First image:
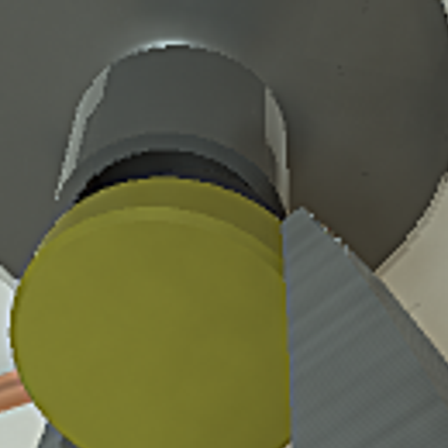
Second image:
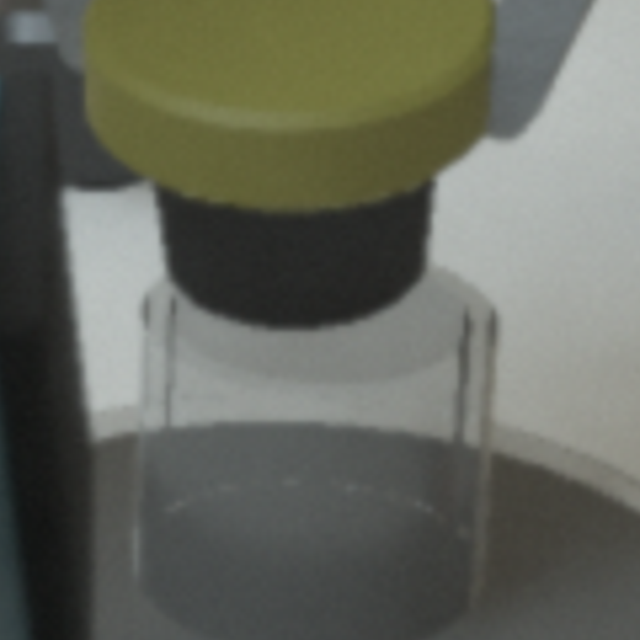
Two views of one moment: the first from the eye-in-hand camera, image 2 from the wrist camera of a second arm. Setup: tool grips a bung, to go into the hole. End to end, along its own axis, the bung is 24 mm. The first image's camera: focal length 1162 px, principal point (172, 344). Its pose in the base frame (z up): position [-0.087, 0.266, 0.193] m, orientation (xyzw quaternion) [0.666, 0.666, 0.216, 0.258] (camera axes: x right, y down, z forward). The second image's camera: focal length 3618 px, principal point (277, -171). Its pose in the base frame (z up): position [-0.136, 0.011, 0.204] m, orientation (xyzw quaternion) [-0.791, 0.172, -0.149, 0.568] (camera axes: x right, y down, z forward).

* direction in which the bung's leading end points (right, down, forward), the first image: [0.17, -0.53, 0.83]
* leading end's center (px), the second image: (295, 254)
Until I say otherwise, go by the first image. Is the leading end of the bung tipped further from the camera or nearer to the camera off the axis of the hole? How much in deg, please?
6.3° further
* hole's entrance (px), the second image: (320, 315)
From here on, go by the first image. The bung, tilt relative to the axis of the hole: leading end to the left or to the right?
right
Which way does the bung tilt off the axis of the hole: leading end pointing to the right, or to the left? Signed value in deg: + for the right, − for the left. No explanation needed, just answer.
7.0
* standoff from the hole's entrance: 4.1 mm
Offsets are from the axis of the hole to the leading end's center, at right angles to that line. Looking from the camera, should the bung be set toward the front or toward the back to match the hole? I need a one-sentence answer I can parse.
It should be set toward the back.
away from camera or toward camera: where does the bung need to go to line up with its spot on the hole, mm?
away from camera, 0.9 mm
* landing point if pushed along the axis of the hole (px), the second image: (293, 298)
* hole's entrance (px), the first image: (169, 239)
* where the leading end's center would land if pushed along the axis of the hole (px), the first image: (199, 235)
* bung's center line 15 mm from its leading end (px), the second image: (293, 103)
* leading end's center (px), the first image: (197, 253)
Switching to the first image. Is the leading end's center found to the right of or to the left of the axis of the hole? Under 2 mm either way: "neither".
right
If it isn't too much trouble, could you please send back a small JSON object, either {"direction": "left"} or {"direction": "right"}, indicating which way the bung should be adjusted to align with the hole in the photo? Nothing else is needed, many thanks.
{"direction": "left"}
